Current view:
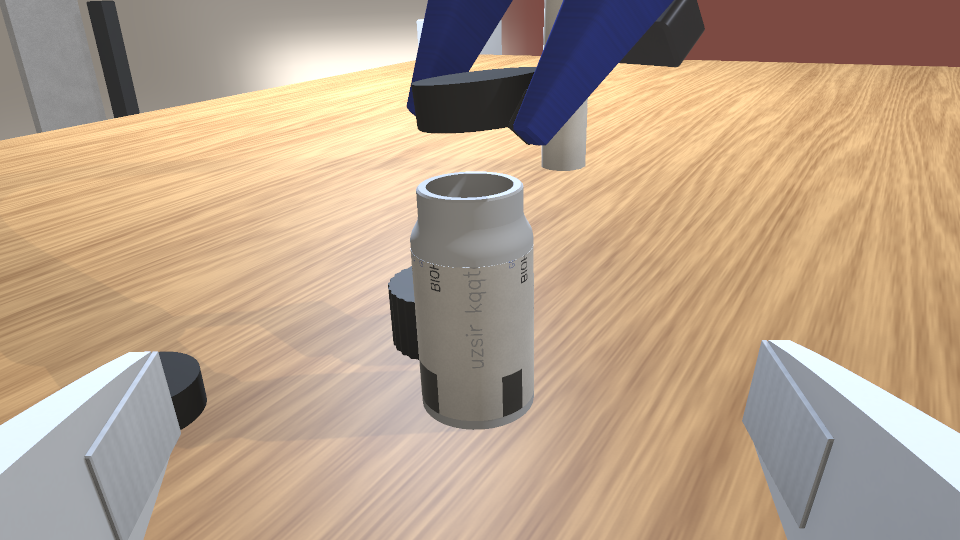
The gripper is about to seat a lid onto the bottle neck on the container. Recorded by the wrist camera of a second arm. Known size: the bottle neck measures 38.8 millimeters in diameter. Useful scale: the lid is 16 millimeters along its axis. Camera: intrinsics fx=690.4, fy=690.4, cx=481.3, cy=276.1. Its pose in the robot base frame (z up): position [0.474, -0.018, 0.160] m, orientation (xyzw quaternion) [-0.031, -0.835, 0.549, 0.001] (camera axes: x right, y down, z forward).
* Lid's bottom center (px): [481, 121]
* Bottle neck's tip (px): [469, 184]
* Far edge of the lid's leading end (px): [480, 113]
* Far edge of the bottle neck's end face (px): [469, 171]
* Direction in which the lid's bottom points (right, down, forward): [0.11, 0.93, 0.35]
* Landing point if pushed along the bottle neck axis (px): [483, 180]
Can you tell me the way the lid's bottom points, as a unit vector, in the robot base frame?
[-0.08, 0.05, -1.00]
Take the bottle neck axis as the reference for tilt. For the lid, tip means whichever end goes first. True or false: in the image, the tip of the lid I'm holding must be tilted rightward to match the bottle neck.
False
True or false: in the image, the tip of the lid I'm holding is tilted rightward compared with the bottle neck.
True
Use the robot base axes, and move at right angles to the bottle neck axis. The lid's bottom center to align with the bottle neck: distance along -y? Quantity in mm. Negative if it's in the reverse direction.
-5
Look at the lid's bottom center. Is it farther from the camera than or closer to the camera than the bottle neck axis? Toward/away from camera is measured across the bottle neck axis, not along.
Farther
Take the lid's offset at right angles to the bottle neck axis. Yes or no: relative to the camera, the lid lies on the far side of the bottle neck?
Yes
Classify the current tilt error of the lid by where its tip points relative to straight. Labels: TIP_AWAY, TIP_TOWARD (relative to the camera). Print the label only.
TIP_TOWARD
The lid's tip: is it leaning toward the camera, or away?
toward
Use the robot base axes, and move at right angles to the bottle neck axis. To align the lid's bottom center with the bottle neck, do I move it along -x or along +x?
+x
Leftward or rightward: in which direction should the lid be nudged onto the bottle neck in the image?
Leftward
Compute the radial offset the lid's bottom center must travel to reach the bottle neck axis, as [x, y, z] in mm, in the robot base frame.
[5.2, 4.5, 0.0]
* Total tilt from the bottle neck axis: 5 deg
